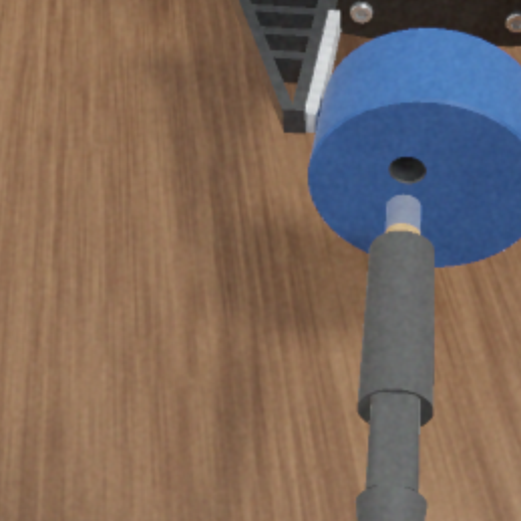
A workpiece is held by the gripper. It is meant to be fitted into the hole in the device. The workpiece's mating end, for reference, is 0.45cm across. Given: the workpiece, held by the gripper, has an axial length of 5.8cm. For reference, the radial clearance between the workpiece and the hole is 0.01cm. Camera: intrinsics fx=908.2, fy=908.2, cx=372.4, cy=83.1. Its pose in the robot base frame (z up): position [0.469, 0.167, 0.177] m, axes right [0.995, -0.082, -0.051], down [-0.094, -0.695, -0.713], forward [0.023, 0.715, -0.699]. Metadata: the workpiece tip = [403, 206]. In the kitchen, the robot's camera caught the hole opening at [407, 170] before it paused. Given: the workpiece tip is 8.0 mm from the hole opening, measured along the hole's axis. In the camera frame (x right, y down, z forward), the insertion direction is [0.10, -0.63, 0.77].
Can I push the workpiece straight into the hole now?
Not yet. Tilt the workpiece's back end 2° to the left, pivoting on its tip. Shift the workpiece 1.2 mm away from the viewer. Then slide it straight in.
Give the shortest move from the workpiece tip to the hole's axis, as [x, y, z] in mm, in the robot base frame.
[-0.1, -0.1, -1.2]
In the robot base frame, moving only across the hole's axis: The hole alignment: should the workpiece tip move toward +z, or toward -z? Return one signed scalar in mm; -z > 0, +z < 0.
1.2
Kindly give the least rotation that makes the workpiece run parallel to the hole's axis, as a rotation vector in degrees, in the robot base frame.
[0, 0, -2]
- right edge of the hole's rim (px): [424, 172]
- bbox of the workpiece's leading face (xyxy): [386, 194, 421, 217]
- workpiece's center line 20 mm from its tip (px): [398, 334]
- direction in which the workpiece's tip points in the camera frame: [0.06, -0.63, 0.77]
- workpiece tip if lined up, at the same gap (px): [403, 212]
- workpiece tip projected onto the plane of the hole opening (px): [408, 163]
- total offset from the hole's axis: 1.2 mm
